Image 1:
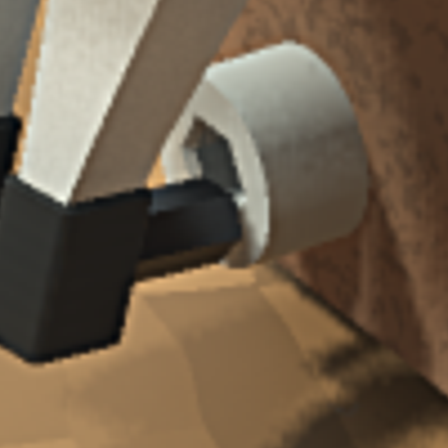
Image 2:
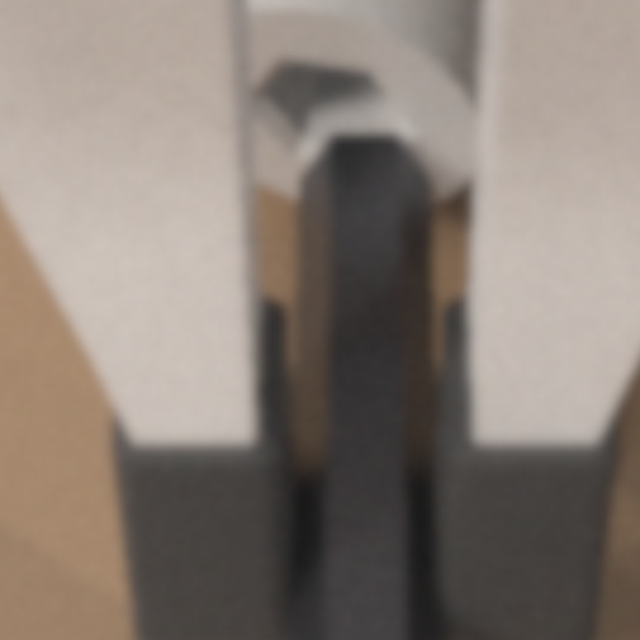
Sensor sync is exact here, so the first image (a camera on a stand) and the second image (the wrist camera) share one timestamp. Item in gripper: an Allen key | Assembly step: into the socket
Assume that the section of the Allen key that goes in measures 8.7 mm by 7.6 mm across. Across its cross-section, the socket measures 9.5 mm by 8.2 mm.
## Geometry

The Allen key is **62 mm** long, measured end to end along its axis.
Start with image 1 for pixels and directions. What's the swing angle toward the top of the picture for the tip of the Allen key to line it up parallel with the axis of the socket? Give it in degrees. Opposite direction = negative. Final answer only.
3

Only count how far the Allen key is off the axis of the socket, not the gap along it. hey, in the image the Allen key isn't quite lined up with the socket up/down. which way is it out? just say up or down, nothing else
down

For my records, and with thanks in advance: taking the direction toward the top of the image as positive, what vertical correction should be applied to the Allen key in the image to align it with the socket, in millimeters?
+4 mm

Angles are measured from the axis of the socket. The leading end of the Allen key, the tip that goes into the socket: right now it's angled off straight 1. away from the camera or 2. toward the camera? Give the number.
1

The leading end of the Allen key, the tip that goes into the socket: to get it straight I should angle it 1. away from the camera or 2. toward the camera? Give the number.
2
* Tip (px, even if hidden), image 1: (214, 218)
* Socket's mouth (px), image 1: (212, 172)
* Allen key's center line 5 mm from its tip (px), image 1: (179, 226)
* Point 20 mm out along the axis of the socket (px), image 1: (37, 228)
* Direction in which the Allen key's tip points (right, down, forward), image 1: [0.76, -0.16, 0.63]
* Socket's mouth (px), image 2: (330, 116)
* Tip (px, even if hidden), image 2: (365, 175)
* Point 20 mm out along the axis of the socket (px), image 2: (251, 377)
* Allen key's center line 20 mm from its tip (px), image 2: (365, 391)
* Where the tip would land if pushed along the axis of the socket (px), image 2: (370, 158)
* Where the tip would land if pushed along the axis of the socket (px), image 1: (226, 214)
